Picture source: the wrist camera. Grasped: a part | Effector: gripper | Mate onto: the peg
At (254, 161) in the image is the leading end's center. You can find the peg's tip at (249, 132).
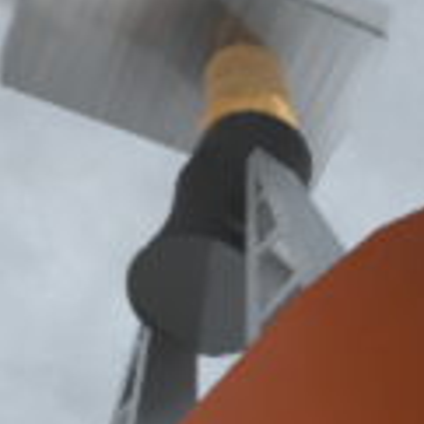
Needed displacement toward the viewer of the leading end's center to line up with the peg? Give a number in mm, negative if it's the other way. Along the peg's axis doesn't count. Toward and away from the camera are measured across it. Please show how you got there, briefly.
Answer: Leading end at (254, 161), peg at (249, 132)
Gap along the axis ≈ 13.2 mm
Pushed straight on, it lands at (252, 140)
Its miss has a component of 8.4 px away from the viewer
Scale that way ≈ 3.62 px/mm
Offset = 8.4 / 3.62 = 2.3 mm
=> 2.3
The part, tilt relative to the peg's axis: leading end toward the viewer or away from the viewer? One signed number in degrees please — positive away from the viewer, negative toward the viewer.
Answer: -5
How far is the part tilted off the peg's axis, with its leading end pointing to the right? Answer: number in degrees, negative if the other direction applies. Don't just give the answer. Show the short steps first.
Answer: Leading end at (254, 161)
50 mm back along its center line: (203, 287)
If it were straight, that would be at (264, 268)
The difference has a component of 63.5 px to the left
At about 5.23 px/mm, that's 63.5 / 5.23 = 12.1 mm
Its rear end leans asin(12.1 / 50) = 14° that way, so its leading end points to the right
=> 14
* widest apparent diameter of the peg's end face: 94 px
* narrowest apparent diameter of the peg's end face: 87 px
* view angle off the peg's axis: 22°
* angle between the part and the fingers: 15°
